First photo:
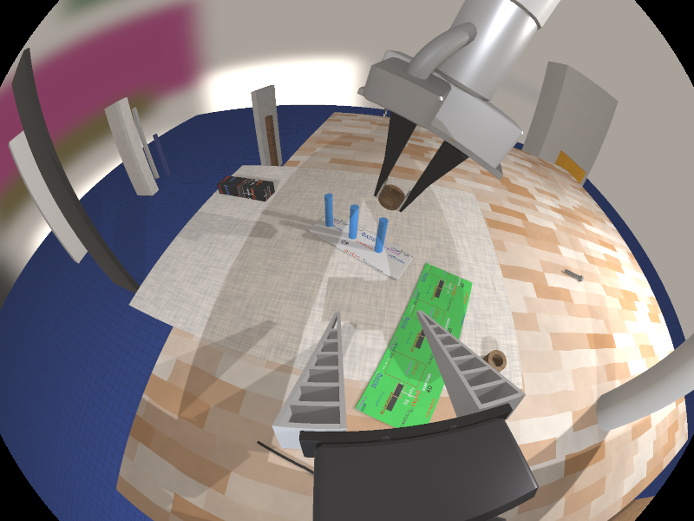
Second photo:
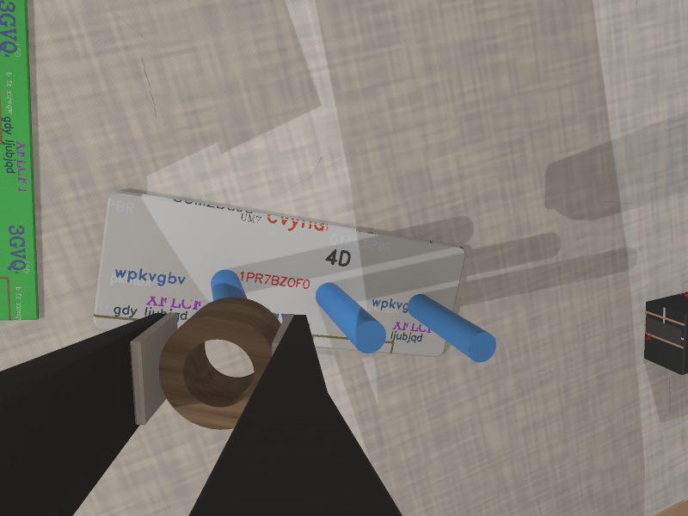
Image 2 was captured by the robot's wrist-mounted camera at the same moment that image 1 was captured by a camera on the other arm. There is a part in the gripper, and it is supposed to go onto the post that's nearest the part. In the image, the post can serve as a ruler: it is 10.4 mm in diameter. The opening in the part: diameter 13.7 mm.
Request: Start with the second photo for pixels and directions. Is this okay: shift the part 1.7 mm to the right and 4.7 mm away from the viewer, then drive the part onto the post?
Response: Not yet. Swing the part's tail end 16.9 degrees to the right and 5.7 degrees away from the viewer, pivoting on its leading end. Then make that move, and guide it straight on.
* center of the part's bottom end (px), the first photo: (388, 202)
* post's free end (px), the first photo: (383, 220)
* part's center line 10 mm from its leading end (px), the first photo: (392, 195)
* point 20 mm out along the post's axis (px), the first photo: (386, 205)
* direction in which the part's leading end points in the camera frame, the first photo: [-0.29, 0.51, 0.81]
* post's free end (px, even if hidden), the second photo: (237, 325)
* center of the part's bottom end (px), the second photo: (235, 347)
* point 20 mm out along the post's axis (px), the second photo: (245, 351)
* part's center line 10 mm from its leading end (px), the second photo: (224, 364)
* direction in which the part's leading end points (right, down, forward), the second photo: [0.02, -0.17, 0.99]
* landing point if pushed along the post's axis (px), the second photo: (226, 310)
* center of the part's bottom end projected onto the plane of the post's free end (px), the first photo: (384, 223)
